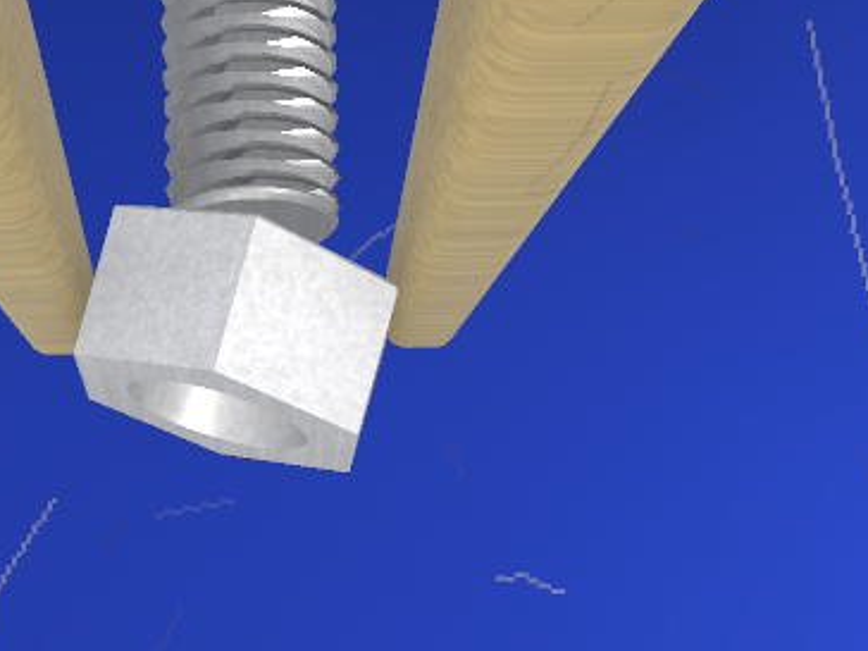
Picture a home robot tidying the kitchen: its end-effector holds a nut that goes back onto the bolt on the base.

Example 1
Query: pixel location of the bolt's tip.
(253, 228)
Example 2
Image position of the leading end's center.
(258, 271)
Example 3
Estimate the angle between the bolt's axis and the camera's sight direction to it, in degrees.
70°
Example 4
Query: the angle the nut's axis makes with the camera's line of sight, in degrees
72°
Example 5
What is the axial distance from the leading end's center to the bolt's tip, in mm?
2.9 mm
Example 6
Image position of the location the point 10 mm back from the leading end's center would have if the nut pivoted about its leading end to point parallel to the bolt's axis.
(261, 418)
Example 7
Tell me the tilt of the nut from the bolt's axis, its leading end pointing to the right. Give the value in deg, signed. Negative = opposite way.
17
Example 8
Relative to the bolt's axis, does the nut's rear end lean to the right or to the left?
Left
